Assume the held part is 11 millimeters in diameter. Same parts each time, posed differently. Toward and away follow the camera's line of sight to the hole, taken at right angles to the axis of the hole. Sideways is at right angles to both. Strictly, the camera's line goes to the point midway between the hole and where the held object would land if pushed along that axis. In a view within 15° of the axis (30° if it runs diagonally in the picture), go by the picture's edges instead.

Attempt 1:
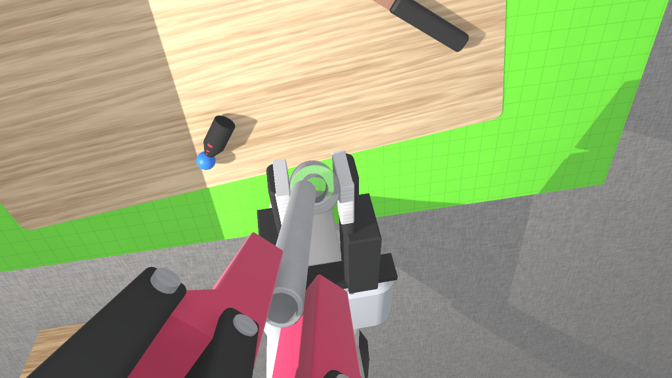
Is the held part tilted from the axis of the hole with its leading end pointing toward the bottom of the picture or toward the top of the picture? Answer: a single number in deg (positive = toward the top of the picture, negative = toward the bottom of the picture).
+6.6
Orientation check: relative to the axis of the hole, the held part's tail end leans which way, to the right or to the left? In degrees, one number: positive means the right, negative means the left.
-5.3
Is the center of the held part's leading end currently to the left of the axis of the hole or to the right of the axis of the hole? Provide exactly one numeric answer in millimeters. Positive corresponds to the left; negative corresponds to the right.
+5
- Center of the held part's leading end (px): (304, 191)
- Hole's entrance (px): (315, 190)
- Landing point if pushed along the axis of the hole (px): (303, 190)

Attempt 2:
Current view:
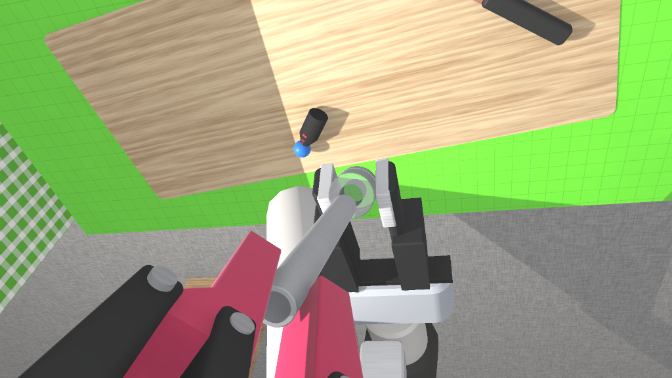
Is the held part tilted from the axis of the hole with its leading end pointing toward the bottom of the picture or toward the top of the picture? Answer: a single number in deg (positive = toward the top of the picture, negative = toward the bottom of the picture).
+0.1
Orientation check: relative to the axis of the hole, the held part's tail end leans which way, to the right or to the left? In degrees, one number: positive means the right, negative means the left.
+0.1
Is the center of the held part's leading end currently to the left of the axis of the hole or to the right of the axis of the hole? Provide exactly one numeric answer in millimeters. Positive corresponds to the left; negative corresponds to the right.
-1
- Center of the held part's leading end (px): (344, 206)
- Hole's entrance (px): (351, 196)
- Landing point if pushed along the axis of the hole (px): (352, 195)

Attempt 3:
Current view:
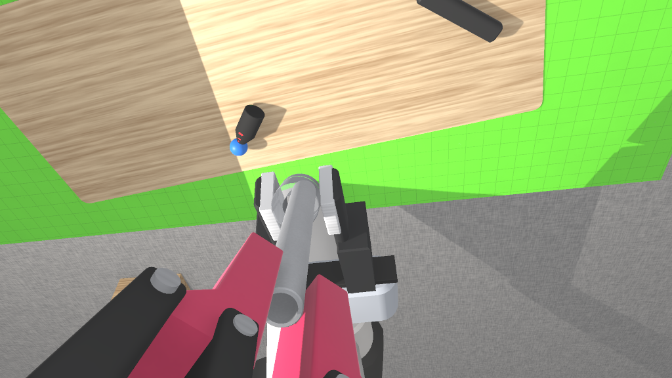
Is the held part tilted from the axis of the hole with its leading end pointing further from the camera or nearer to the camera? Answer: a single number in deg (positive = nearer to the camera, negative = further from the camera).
+0.4
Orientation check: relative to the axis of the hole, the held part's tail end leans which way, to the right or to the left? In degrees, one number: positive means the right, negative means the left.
+3.9
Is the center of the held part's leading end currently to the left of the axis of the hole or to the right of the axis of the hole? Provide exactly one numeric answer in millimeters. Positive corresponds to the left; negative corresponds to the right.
-1
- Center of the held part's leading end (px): (304, 191)
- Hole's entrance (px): (294, 206)
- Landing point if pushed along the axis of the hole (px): (306, 186)

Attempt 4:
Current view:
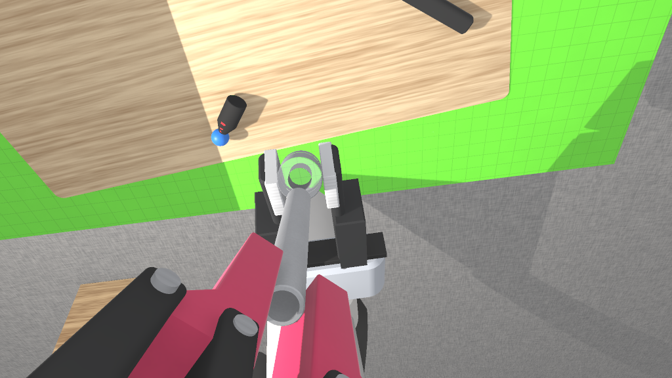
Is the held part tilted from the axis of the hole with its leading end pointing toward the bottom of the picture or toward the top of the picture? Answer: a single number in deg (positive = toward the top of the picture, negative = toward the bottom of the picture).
0.0
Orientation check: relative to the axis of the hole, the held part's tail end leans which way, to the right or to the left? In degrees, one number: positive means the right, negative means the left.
0.0
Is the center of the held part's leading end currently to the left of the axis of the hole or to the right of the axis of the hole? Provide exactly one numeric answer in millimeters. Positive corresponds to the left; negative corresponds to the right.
0
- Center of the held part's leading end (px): (298, 199)
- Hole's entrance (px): (299, 179)
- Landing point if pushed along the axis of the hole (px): (300, 185)

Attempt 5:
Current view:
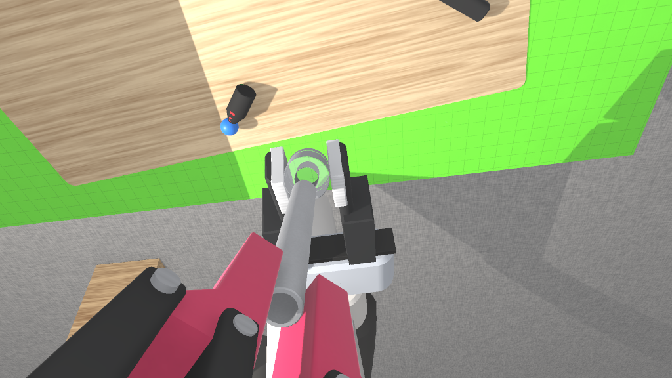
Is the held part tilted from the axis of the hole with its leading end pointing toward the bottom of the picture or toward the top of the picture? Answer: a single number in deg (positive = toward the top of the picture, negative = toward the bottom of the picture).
0.0
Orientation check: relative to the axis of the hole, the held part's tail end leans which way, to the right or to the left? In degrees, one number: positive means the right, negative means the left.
0.0
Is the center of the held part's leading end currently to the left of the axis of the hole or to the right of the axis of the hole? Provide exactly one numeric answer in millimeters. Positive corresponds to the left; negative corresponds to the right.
0
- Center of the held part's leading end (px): (304, 191)
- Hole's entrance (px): (306, 179)
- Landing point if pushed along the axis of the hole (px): (306, 179)

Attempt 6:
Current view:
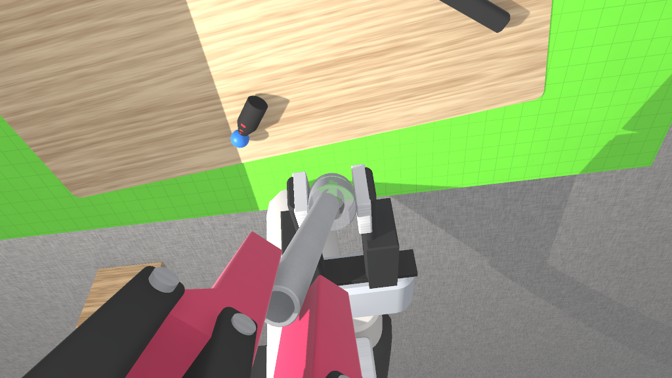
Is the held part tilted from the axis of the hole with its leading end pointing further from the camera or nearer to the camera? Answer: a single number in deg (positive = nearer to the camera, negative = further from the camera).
-3.5
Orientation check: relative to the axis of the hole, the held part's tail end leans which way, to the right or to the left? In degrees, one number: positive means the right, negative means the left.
-6.3
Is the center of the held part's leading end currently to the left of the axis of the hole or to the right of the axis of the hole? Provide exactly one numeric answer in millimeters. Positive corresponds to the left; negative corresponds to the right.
+2
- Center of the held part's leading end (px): (327, 204)
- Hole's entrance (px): (332, 208)
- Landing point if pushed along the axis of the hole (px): (327, 199)
